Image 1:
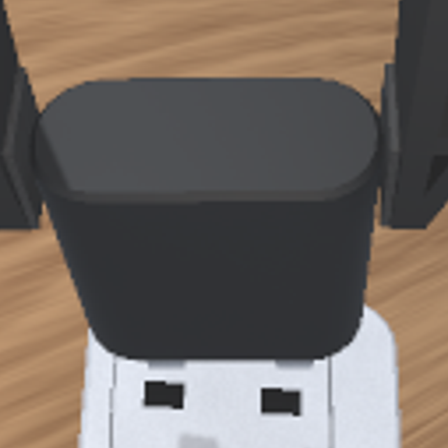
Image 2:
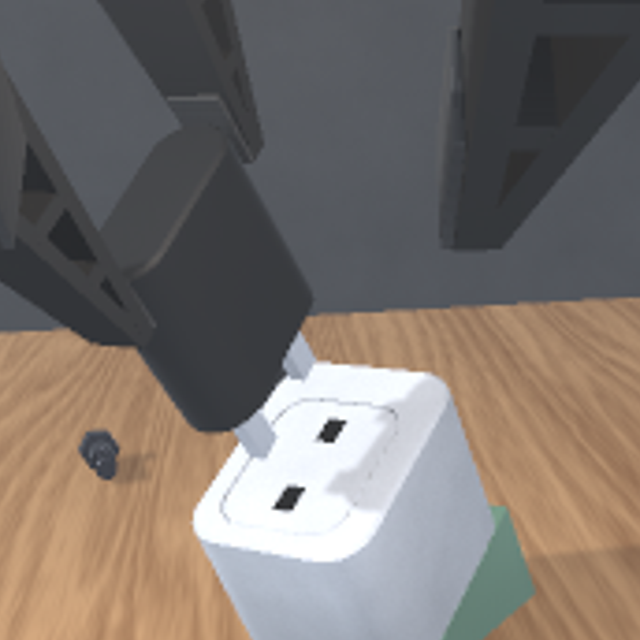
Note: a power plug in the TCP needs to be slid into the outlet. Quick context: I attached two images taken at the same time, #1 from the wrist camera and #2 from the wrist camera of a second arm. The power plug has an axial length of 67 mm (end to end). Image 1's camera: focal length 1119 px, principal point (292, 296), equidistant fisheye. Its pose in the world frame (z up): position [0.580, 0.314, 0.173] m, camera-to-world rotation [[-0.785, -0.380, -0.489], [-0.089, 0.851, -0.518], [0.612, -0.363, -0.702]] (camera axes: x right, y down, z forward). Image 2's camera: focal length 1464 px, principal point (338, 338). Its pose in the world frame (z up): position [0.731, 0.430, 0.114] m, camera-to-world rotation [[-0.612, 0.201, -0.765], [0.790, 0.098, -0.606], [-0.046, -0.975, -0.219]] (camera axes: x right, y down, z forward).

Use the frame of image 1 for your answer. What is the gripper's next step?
Swing the power plug's rear end 8° right, pivoting on its tip. Then slide it straight in.
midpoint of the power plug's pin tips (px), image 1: (230, 358)
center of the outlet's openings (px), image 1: (222, 398)
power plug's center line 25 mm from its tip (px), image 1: (222, 291)
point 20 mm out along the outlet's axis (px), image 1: (233, 354)
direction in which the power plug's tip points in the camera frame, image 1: [0.00, 0.46, 0.89]
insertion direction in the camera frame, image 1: [-0.15, 0.45, 0.88]
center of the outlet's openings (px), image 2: (310, 463)
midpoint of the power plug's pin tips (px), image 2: (284, 408)
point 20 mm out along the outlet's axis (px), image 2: (283, 401)
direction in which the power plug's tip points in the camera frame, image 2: [0.35, 0.64, 0.68]
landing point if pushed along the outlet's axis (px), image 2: (309, 464)
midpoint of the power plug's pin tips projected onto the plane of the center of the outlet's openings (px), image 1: (221, 397)
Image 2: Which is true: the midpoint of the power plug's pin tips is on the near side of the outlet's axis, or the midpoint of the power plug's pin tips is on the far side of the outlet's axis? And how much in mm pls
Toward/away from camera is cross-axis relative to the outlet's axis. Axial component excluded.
0.1 mm to the near side
